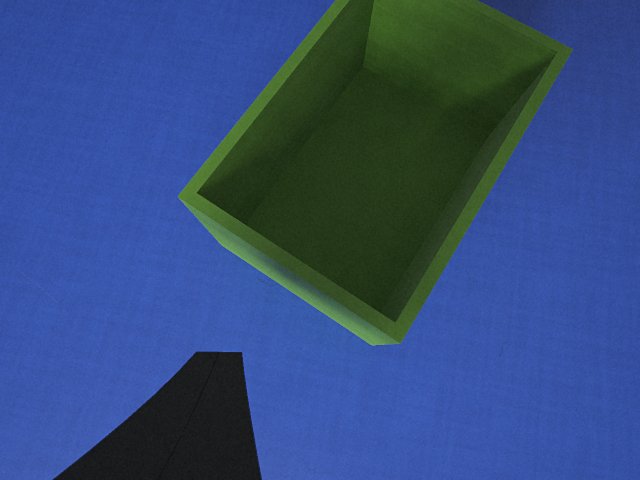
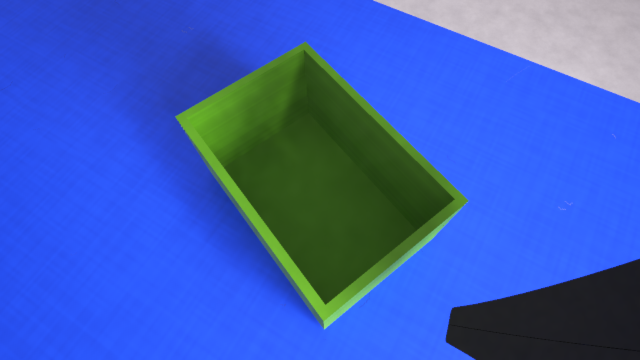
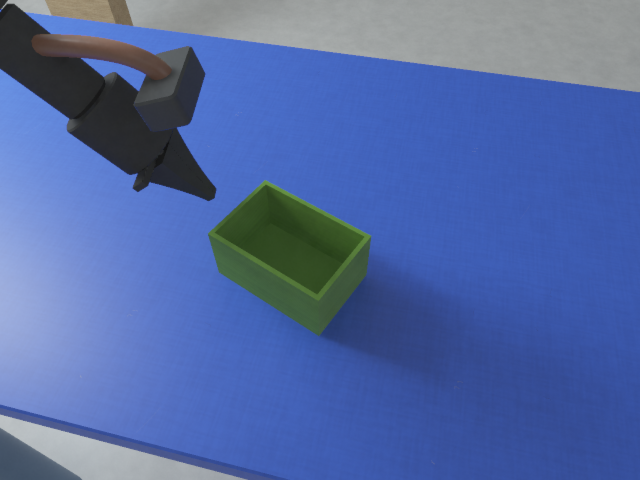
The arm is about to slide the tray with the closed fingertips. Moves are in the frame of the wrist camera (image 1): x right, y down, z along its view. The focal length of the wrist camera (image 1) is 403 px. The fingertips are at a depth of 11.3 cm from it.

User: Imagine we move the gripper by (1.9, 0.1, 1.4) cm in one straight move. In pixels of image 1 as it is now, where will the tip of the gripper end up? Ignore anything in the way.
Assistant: (291, 350)

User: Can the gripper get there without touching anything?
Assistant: Yes.
